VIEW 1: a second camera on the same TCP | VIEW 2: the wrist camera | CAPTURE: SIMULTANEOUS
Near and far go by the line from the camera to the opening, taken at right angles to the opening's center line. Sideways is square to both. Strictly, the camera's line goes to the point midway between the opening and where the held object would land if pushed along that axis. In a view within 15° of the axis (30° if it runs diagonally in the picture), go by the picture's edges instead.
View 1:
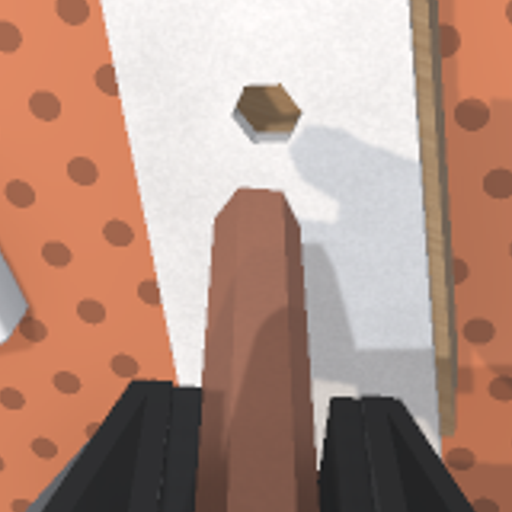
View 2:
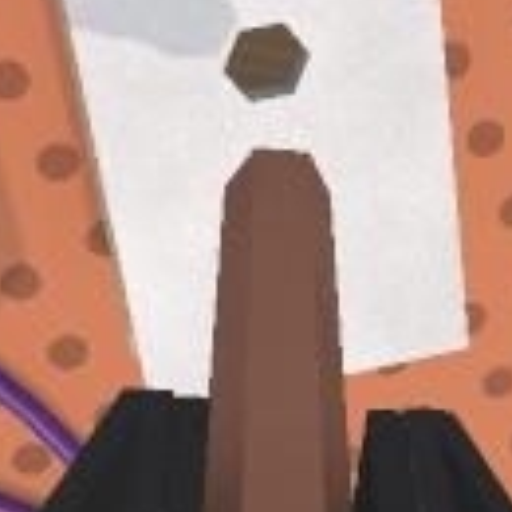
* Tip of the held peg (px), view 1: (257, 222)
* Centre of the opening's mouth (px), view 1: (266, 114)
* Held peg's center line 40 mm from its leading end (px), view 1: (256, 457)
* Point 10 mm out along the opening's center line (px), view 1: (253, 145)
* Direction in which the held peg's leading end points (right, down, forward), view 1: [-0.02, -0.45, 0.89]
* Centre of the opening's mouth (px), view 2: (266, 62)
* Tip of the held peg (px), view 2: (277, 190)
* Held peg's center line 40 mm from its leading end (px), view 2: (277, 479)
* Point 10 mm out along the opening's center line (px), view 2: (283, 96)
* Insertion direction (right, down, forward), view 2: [-0.20, -0.41, 0.89]
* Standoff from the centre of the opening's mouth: 30.6 mm
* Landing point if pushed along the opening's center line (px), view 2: (228, 71)
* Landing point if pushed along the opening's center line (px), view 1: (297, 111)
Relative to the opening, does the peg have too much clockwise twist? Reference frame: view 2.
Yes.
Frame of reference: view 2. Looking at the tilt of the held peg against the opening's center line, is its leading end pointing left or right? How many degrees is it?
Right, 10.3°
